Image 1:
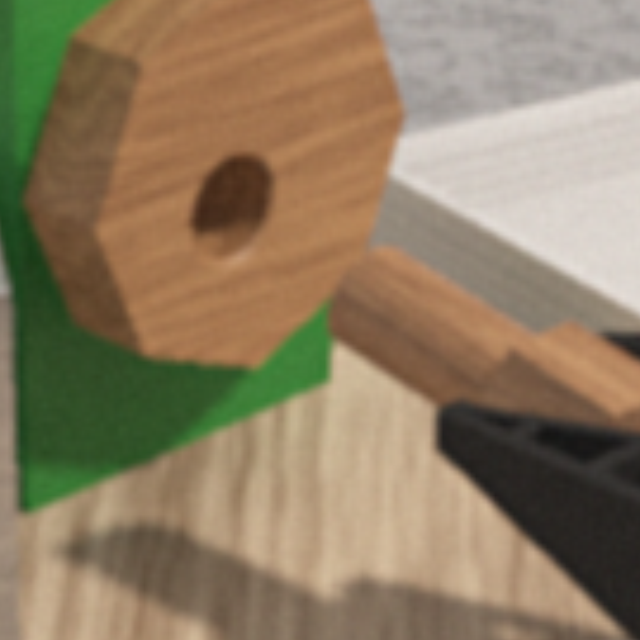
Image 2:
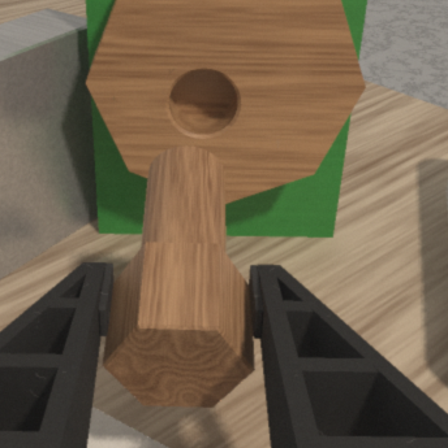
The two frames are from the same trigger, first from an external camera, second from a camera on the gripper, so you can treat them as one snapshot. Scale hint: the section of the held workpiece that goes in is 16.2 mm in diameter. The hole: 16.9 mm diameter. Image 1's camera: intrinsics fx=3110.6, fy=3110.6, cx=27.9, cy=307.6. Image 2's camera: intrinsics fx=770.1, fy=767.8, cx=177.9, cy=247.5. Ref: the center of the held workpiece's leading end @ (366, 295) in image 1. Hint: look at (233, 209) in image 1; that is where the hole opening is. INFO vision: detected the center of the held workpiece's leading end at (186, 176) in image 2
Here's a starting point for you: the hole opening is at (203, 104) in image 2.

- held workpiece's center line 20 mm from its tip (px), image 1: (466, 359)
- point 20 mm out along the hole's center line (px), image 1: (328, 247)
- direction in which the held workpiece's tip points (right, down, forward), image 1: [-0.64, -0.46, 0.62]
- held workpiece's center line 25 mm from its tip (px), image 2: (182, 260)
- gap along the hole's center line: 31.5 mm
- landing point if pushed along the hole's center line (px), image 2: (187, 115)
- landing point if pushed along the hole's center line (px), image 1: (215, 233)

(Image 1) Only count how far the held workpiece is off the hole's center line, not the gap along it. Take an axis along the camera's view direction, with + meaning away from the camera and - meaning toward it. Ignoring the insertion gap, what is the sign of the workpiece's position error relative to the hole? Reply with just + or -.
-

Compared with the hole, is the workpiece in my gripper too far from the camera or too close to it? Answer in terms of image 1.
It's too close to the camera.

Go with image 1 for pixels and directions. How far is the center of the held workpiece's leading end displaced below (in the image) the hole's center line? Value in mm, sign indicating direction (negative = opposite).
4.4

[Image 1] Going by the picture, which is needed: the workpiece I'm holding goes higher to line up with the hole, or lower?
higher

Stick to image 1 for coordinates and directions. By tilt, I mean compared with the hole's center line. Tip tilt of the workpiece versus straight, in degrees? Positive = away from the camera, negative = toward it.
-5°

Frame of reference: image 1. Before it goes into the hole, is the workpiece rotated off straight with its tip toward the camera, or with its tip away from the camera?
It's rotated with its tip toward the camera.

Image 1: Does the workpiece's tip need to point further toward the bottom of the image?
Yes
